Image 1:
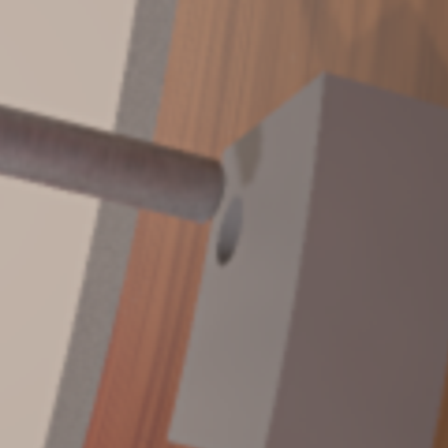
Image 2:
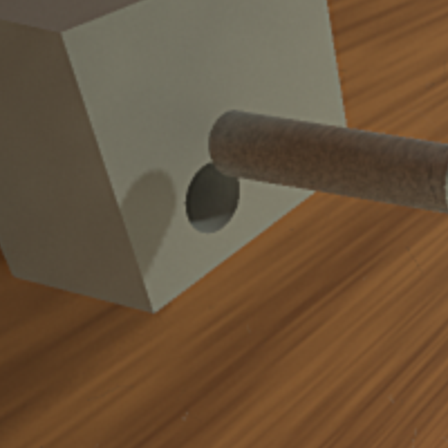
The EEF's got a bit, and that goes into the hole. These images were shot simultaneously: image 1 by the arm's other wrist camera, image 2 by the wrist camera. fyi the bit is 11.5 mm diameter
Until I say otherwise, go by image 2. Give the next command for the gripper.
Swing the bit's back end 3 deg toward the bottom of the picture, pivoting on its leading end. Move the bit 10.1 mm toward the bottom of the picture and 10.7 mm to the far side. Then push it straight in.
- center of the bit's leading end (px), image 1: [214, 192]
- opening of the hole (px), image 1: [229, 230]
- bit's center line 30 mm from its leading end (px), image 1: [50, 151]
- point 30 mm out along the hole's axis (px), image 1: [79, 194]
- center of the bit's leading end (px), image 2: [227, 142]
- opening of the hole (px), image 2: [213, 197]
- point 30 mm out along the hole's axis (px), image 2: [362, 233]
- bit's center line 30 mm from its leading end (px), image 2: [386, 168]
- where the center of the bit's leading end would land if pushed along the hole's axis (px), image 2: [184, 132]
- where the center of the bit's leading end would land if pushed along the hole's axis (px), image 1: [258, 203]
